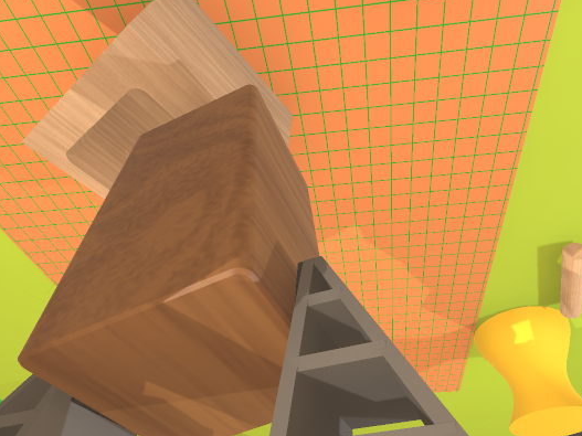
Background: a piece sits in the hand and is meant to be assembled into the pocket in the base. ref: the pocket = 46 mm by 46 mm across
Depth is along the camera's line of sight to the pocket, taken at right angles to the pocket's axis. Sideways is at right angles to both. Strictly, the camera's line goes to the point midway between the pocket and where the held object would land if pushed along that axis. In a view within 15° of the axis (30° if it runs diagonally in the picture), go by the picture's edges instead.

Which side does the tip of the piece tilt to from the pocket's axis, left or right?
left
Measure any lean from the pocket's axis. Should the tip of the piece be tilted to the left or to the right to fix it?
The tip should be tilted to the right.
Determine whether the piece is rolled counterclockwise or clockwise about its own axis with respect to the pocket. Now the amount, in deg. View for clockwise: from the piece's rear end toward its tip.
clockwise, 15°
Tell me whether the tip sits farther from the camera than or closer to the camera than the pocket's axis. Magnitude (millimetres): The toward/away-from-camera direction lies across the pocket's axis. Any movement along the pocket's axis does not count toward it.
closer, 23 mm
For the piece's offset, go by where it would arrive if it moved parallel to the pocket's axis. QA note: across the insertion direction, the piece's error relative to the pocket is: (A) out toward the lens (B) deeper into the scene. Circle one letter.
A
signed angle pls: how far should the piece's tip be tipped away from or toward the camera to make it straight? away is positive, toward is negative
-10°
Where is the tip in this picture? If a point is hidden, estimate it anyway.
[229, 165]
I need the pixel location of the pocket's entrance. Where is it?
[153, 167]
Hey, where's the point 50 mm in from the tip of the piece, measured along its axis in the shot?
[217, 258]
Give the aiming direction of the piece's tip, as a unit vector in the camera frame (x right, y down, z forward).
[-0.14, -0.63, 0.76]
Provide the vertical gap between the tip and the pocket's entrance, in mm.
10 mm
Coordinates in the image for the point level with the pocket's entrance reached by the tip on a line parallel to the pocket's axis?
[233, 149]
